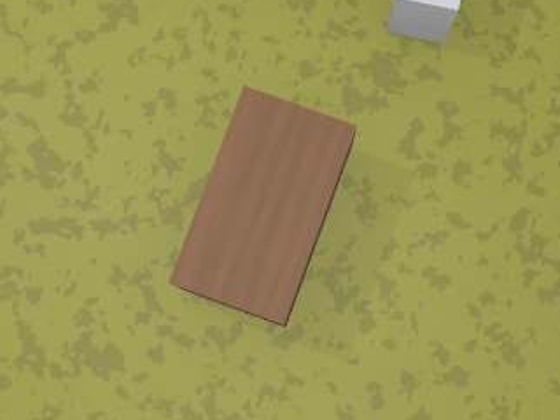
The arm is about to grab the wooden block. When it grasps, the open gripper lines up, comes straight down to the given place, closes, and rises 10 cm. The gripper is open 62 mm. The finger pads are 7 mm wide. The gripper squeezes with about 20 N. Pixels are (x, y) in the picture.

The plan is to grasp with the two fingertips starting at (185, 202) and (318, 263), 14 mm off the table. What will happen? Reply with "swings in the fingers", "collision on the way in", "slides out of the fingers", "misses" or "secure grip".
secure grip
